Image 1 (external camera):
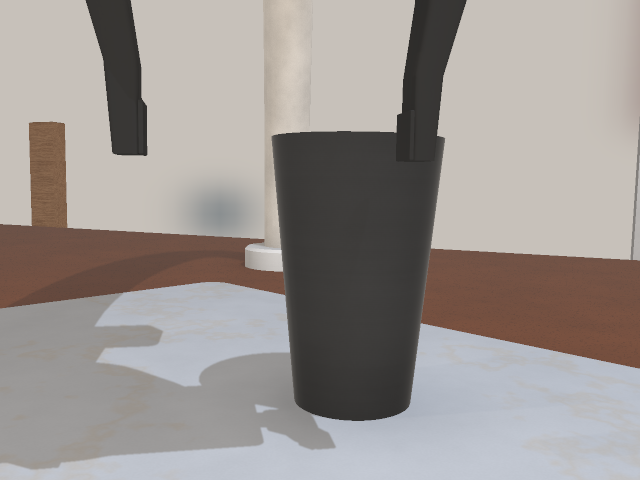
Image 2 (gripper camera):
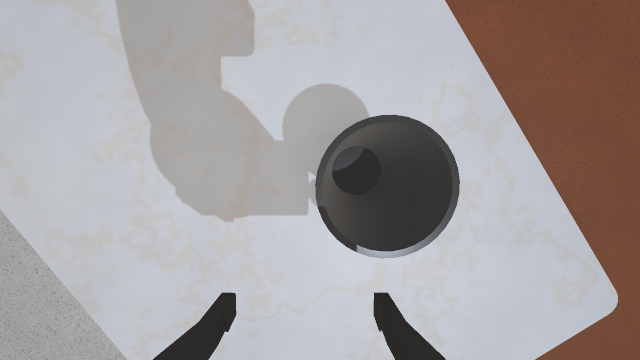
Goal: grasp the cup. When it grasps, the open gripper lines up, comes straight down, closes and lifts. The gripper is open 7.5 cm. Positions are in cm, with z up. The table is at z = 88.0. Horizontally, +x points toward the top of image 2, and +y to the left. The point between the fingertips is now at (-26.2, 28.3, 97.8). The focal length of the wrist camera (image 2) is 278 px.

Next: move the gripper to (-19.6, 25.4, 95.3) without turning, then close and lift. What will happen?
A finger hits the cup on the way in.
